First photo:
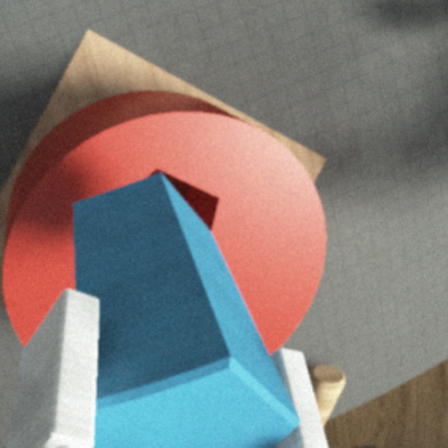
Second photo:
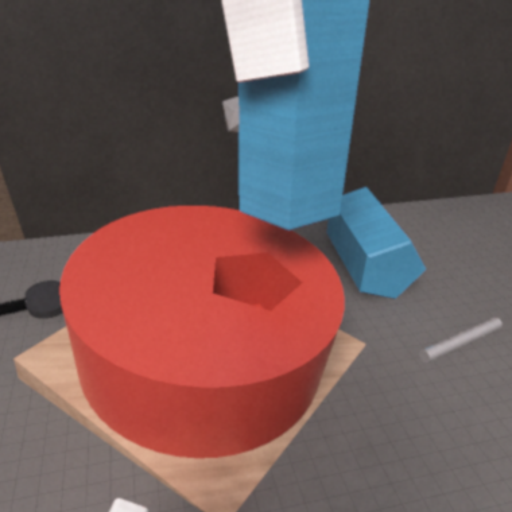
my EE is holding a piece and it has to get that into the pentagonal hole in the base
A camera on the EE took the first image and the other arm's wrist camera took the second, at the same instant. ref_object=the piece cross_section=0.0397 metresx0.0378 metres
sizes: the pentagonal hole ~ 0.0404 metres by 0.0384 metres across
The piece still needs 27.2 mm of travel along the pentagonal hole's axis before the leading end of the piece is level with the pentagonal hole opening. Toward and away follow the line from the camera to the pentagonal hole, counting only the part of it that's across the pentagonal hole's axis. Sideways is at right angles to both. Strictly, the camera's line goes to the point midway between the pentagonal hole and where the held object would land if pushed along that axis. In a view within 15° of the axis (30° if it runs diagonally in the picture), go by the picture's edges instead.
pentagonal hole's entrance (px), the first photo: [163, 227]
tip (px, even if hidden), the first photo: [136, 236]
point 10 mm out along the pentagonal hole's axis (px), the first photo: [170, 239]
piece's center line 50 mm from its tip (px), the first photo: [164, 356]
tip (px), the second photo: [289, 208]
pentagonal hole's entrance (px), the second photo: [254, 278]
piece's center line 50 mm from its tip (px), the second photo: [298, 72]
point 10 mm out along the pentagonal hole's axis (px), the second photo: [257, 259]
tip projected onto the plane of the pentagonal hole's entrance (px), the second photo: [278, 262]
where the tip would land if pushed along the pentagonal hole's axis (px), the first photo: [120, 203]
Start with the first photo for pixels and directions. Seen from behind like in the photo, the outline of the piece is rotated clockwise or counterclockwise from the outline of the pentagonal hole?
clockwise
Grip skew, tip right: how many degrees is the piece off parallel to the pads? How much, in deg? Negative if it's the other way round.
+1
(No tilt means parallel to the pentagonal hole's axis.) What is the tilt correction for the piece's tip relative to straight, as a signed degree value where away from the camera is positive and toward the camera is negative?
+4°
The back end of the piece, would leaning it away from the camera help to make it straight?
No
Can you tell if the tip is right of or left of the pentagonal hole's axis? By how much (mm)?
left, 8.3 mm
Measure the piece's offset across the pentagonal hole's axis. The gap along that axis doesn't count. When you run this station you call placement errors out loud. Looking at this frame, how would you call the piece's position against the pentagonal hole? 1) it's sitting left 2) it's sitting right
1
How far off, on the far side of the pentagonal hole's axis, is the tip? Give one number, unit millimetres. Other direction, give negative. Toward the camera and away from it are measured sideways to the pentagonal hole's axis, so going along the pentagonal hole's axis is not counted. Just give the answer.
-15.1
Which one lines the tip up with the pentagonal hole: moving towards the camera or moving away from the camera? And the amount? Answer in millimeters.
away, 15.1 mm
